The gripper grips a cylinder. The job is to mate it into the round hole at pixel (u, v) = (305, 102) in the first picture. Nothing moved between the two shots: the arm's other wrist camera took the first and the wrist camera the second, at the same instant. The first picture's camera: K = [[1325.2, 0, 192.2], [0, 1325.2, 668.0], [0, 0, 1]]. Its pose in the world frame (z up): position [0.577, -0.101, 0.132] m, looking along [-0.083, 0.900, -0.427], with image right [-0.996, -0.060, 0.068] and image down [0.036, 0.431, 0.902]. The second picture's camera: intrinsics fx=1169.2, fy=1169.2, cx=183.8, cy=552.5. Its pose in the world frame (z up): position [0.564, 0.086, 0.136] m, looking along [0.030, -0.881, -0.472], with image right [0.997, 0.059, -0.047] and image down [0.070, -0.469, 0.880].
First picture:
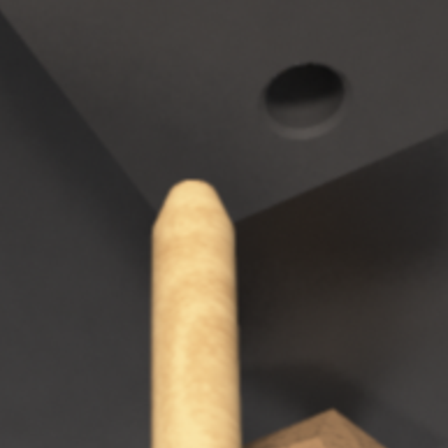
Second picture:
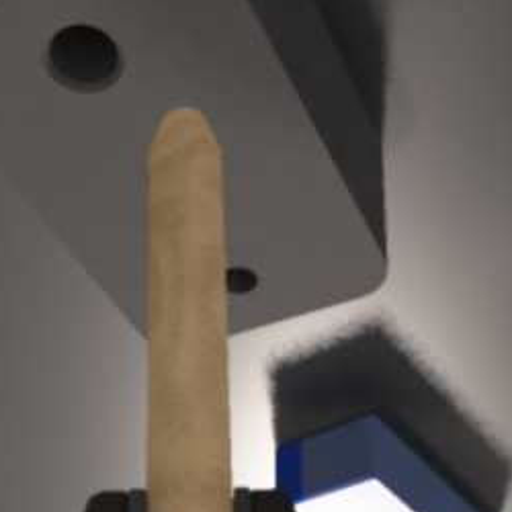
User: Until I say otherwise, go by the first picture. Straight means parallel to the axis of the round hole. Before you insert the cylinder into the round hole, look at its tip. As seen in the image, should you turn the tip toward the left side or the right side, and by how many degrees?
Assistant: The left side, 3 degrees

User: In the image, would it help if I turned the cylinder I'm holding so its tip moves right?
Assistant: No

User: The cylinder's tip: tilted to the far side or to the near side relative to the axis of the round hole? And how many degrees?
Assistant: far side, 2 degrees

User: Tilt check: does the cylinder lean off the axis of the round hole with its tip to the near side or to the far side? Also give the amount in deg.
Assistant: far side, 2 degrees

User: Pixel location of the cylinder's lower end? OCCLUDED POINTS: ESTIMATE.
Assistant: [192, 200]

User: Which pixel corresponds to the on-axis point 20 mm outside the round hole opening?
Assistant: [327, 253]

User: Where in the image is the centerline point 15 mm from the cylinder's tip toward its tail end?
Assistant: [194, 318]

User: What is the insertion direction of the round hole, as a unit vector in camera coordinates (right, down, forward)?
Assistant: [-0.07, -0.90, 0.43]

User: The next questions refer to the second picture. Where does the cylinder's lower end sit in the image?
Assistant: [184, 125]

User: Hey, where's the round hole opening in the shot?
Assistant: [83, 58]

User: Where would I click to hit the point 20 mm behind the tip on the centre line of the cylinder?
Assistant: [186, 268]

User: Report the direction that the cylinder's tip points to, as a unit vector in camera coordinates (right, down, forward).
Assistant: [-0.01, -0.89, 0.45]

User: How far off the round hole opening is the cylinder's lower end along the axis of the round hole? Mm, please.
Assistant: 11.4 mm

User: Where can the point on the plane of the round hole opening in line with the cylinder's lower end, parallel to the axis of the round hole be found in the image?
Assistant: [189, 54]

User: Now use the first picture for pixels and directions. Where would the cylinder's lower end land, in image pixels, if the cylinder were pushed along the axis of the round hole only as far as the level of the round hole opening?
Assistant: [185, 116]

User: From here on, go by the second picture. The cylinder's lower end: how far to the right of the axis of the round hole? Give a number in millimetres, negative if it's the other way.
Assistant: 12.0

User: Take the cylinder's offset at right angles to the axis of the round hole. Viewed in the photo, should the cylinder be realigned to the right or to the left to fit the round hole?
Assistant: Left
